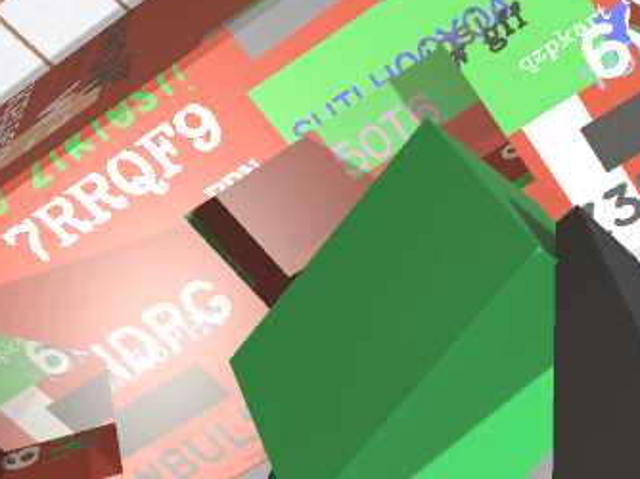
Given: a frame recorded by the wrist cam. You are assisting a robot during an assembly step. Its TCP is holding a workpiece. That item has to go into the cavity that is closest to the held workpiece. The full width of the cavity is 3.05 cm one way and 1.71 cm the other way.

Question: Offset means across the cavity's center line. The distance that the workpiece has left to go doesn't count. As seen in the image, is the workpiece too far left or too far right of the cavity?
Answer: Too far right
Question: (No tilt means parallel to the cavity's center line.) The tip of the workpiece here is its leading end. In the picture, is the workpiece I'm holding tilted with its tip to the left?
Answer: Yes
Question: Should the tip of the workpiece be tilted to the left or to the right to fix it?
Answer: The tip should be tilted to the right.
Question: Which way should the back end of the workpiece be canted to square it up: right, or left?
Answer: It should be canted left.
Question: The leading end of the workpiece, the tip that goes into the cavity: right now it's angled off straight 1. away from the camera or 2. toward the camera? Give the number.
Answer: 1
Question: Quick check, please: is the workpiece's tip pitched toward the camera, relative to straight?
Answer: No
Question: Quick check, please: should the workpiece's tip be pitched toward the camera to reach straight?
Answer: Yes
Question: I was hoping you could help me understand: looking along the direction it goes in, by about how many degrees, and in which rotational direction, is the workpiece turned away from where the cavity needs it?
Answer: 14° counterclockwise
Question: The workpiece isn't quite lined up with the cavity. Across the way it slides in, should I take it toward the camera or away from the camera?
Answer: toward
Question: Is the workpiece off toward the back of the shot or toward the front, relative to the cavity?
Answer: Toward the back
